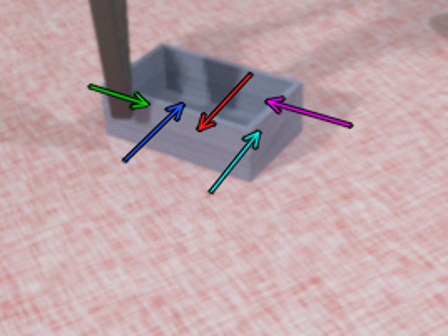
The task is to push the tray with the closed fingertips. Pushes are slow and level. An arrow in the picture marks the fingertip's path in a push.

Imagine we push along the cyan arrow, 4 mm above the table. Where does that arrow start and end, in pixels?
From [211, 191] to [258, 132]

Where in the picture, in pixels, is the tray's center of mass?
[203, 114]

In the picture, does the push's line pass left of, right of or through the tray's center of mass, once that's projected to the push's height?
Right of it

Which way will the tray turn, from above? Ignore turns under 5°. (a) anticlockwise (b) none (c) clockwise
a
